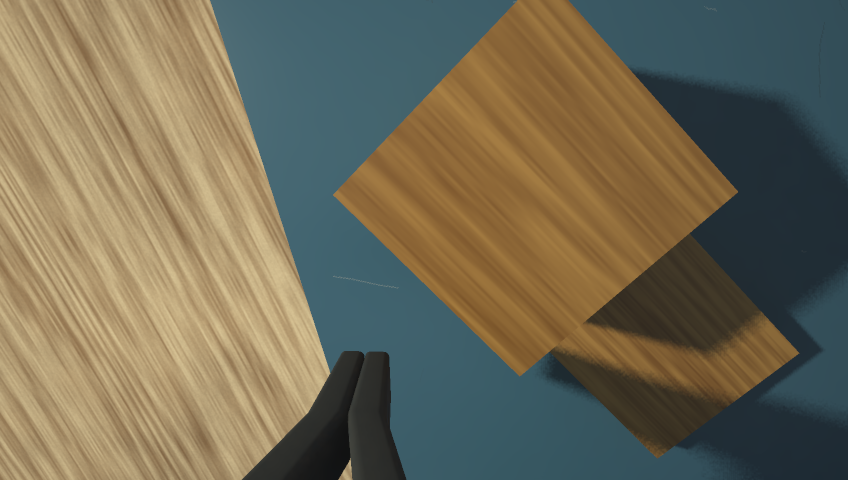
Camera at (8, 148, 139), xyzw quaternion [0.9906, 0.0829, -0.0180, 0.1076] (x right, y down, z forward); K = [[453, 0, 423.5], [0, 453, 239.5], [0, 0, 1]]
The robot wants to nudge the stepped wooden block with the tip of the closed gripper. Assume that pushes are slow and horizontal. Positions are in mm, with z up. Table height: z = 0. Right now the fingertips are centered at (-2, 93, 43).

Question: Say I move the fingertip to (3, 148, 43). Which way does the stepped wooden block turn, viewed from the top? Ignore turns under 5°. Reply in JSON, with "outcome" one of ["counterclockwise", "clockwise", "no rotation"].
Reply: {"outcome": "clockwise"}

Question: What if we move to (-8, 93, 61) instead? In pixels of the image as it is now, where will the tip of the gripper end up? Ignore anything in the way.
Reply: (319, 418)

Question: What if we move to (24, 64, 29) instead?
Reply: (455, 461)
